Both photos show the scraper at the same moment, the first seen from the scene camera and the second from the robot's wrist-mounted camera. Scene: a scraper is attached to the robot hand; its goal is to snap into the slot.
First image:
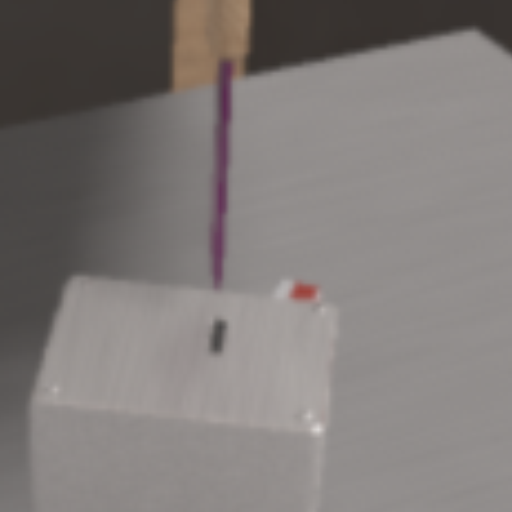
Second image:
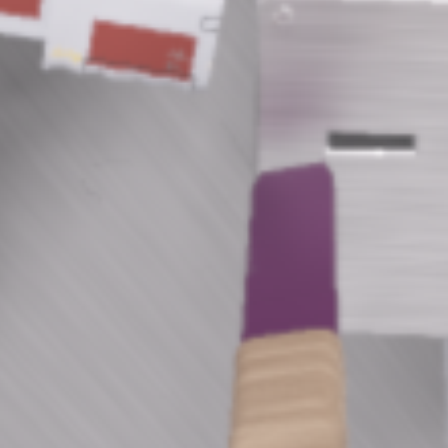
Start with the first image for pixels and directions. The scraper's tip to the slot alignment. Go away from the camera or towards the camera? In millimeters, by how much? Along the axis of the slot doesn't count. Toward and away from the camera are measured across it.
16.6 mm towards

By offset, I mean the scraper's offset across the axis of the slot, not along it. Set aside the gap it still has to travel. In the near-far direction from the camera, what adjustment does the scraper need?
Move it nearer the camera.

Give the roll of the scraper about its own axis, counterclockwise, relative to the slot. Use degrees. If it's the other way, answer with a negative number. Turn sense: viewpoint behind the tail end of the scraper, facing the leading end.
+12
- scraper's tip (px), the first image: x=215, y=279
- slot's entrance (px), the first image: x=217, y=335
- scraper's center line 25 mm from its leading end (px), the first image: x=218, y=205
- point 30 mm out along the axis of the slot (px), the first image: x=223, y=246
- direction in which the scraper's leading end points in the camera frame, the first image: [-0.04, 0.87, 0.50]
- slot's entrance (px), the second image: x=371, y=143
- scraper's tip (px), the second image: x=293, y=168
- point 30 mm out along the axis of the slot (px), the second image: x=378, y=201
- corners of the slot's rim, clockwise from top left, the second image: x=328, y=132, x=416, y=136, x=414, y=153, x=327, y=150
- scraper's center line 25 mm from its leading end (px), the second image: x=292, y=221
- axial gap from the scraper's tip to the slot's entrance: 8.5 mm
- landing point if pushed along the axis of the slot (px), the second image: x=293, y=153
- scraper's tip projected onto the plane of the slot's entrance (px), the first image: x=213, y=304

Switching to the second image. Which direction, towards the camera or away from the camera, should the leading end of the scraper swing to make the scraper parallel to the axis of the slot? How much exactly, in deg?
1° away

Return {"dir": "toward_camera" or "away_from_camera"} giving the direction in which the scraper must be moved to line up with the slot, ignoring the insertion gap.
{"dir": "toward_camera"}

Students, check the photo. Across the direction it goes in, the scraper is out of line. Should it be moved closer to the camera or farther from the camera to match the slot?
Closer

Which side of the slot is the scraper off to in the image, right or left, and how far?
Left, 16.6 mm
